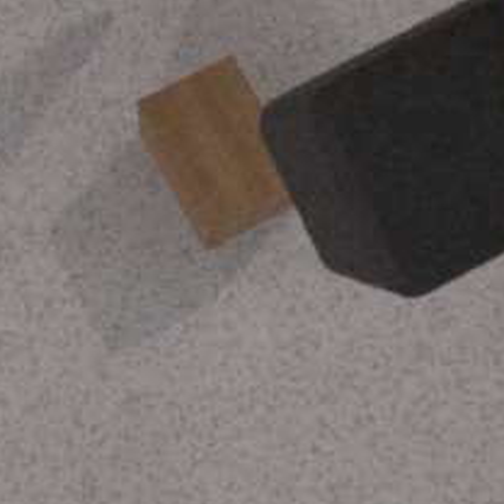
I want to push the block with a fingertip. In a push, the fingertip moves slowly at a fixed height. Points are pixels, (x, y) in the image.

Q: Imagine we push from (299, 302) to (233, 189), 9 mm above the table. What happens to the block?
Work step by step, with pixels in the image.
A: In the image, it goes mostly up.
The center of mass is at (218, 155).
The push's line passes through the center of mass.
Pushing up, through the center of mass, slides it with almost no turn.
Answer: It slides along with almost no turn.
